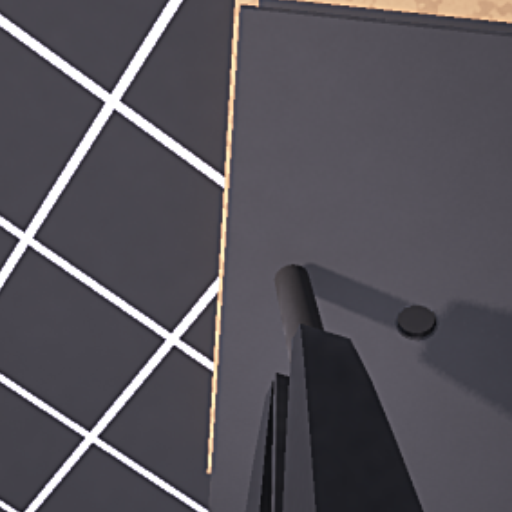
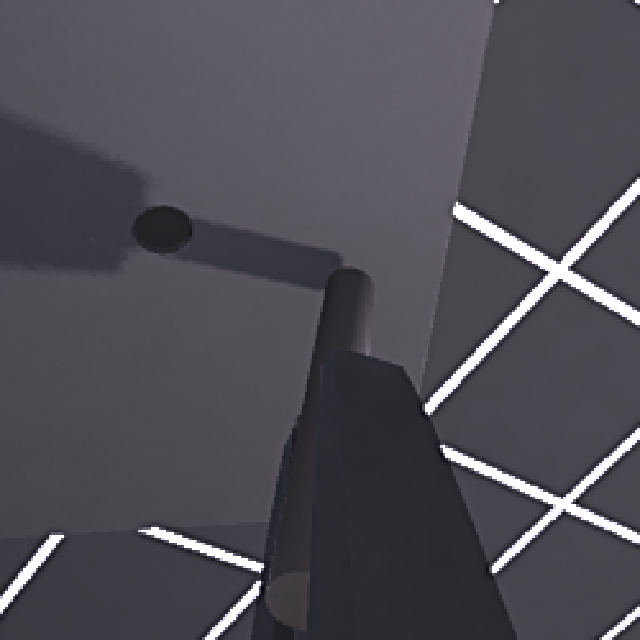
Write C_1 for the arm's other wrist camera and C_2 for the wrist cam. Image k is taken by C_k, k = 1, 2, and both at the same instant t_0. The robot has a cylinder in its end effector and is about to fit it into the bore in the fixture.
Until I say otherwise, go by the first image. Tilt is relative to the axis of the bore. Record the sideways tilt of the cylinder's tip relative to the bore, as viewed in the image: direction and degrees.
Left, 15°
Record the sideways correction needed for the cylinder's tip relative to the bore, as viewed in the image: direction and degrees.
Right, 15°
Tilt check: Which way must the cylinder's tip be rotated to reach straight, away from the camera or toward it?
The tip must be rotated 6° away from the camera.
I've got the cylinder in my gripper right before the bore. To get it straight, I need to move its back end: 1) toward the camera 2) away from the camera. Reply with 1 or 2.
1
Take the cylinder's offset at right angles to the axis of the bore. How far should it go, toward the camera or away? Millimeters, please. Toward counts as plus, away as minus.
-8.8 mm
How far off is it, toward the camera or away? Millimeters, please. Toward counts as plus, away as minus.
+8.8 mm
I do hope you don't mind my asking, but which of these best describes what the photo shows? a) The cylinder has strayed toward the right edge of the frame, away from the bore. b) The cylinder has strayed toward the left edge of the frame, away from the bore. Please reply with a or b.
b
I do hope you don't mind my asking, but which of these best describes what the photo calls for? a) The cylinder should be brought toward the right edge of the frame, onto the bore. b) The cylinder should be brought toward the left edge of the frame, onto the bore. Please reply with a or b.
a
